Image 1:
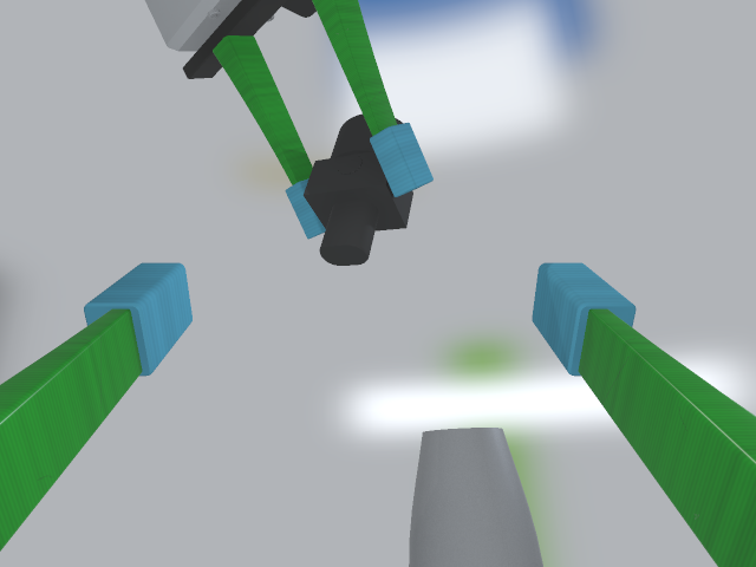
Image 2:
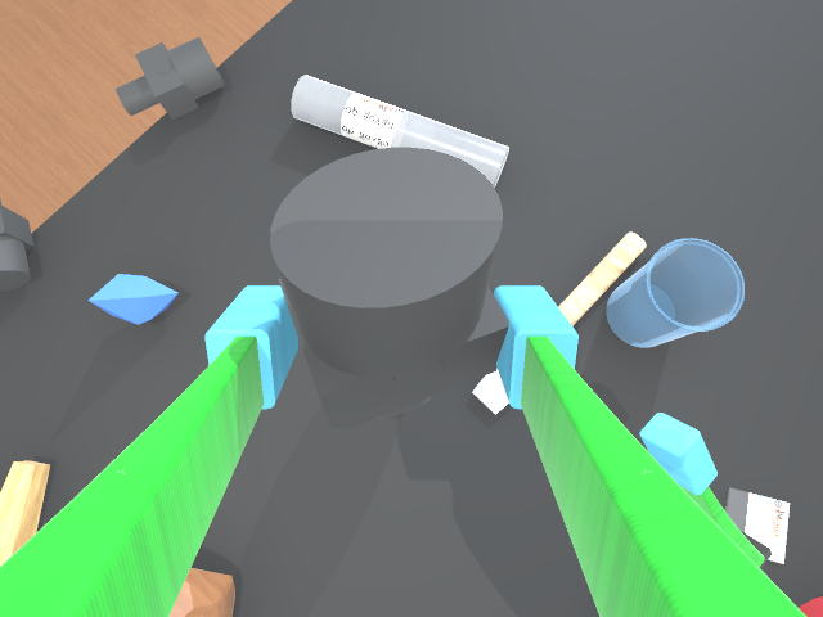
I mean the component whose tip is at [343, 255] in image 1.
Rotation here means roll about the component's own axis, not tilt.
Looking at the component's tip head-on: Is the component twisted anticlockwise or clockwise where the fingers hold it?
clockwise
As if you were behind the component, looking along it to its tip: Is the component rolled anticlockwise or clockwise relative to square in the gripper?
anticlockwise
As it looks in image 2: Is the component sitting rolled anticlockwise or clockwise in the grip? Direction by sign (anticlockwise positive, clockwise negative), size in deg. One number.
22
